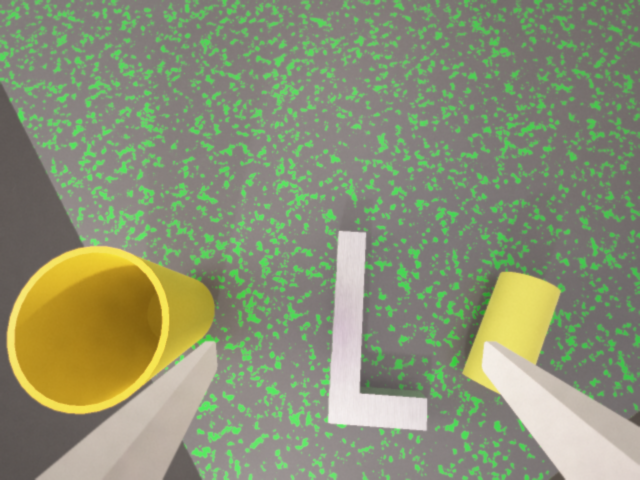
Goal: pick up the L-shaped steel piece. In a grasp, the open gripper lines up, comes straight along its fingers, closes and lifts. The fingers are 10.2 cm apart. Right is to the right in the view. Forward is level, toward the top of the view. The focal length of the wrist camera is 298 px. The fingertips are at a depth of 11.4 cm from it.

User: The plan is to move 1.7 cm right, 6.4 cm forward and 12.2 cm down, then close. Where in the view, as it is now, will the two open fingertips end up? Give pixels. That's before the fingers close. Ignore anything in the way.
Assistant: (294, 240) and (418, 240)

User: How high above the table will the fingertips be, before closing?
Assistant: 2.1 cm

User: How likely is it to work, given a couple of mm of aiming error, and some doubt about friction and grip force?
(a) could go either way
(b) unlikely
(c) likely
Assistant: b

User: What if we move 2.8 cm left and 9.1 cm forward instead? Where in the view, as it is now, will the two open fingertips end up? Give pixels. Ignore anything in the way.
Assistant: (165, 135) and (400, 133)

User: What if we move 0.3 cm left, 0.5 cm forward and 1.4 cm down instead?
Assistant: (221, 336) and (457, 336)
